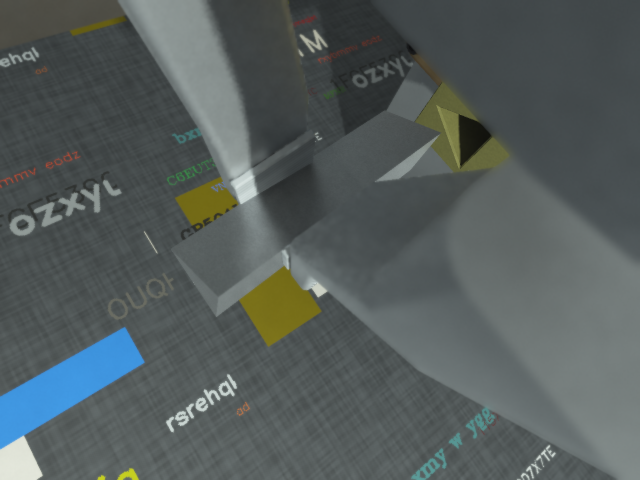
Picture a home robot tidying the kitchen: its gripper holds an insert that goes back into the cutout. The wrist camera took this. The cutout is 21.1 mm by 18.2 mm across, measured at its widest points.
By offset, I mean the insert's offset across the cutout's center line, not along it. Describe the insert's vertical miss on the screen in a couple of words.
Too far up
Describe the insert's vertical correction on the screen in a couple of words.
Move it down
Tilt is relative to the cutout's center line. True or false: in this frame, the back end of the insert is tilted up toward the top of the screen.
False
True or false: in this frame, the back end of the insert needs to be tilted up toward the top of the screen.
True
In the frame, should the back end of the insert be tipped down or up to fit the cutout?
up
